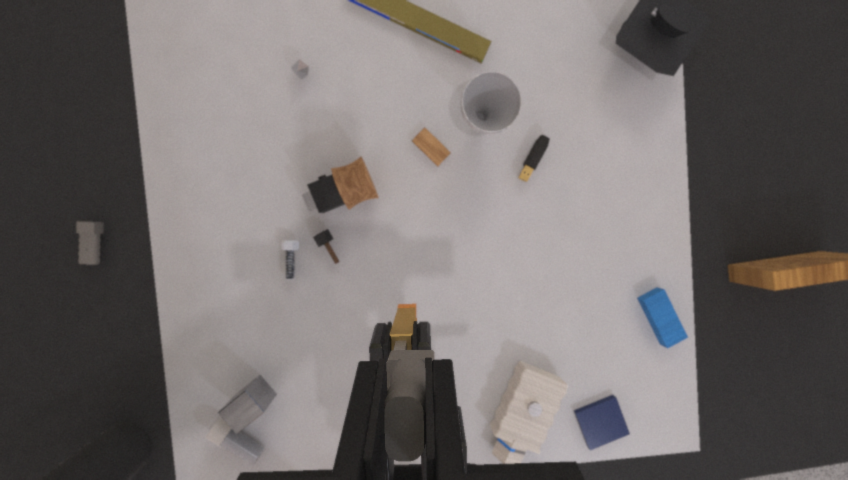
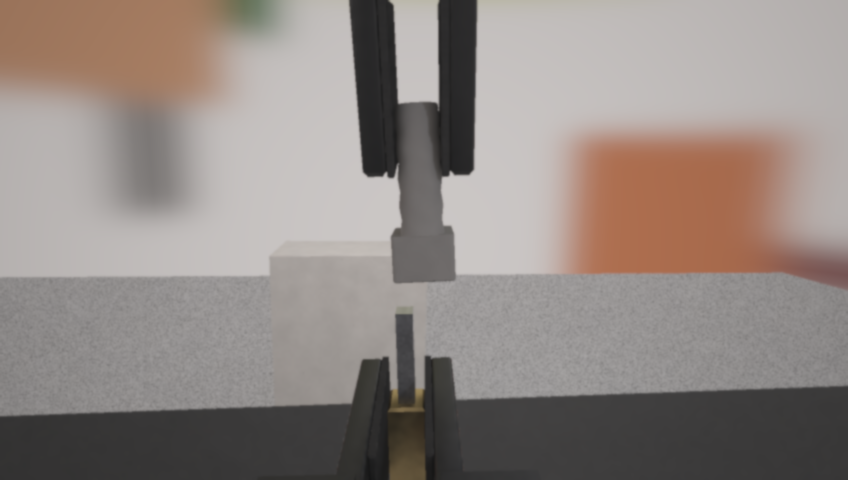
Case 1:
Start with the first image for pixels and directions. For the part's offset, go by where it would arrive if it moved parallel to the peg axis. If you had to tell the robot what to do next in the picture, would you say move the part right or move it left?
I'd say move it left.
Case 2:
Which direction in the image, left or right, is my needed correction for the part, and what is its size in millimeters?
Left, 5 mm
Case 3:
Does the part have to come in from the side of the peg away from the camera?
No
